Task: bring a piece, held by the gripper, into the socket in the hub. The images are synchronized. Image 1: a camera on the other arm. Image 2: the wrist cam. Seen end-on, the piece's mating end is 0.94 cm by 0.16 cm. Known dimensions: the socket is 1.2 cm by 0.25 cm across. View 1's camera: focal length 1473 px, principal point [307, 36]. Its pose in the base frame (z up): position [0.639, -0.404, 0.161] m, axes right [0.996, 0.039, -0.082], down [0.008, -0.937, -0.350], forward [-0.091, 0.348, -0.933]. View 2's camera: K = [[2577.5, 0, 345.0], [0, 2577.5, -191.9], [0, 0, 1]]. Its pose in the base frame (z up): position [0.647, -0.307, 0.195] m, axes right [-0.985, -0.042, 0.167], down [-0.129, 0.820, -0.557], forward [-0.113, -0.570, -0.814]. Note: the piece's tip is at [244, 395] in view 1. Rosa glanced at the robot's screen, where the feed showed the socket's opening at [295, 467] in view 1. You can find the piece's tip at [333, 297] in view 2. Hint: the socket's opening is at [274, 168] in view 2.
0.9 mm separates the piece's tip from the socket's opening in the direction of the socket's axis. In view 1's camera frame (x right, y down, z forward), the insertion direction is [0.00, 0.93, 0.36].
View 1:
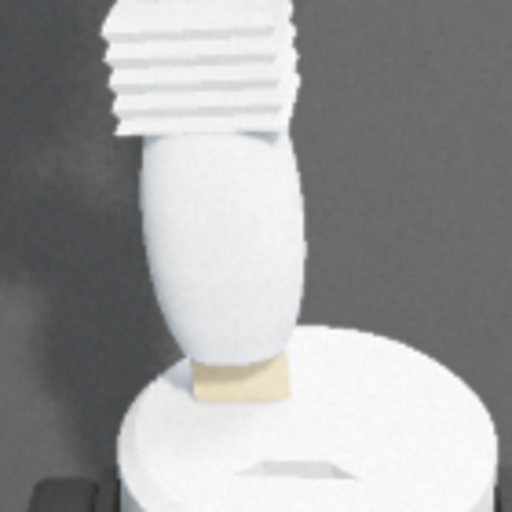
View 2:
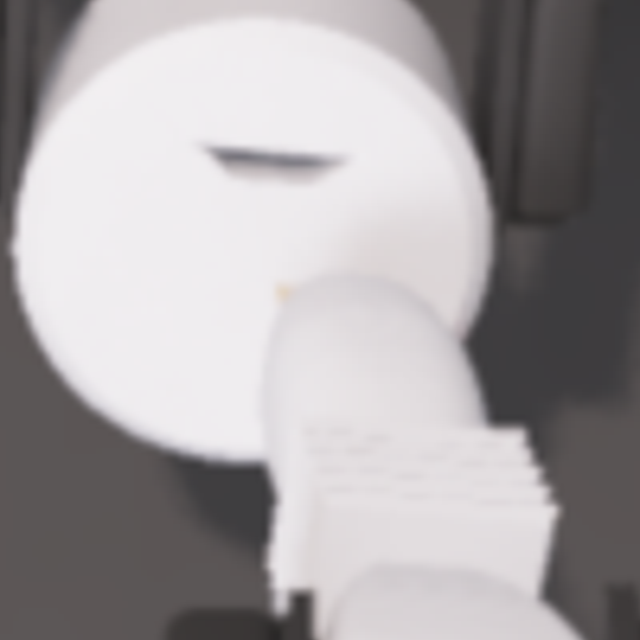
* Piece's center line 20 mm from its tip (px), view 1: [223, 210]
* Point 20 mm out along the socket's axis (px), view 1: [294, 273]
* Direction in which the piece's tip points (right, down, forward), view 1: [0.08, 0.93, 0.36]
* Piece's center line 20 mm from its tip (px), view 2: [372, 423]
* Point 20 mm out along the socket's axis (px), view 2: [282, 280]
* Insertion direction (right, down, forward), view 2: [-0.05, -0.24, 0.97]
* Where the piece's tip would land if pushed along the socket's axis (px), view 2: [332, 292]
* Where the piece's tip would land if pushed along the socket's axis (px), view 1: [245, 402]
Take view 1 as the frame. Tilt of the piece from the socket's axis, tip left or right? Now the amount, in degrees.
5° right
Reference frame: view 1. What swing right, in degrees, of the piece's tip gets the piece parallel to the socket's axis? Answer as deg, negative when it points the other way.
-5
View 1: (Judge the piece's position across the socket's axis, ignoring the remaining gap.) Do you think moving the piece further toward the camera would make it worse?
No
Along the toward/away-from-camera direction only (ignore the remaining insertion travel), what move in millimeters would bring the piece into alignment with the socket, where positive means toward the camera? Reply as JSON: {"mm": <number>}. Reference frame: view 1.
{"mm": 9.9}
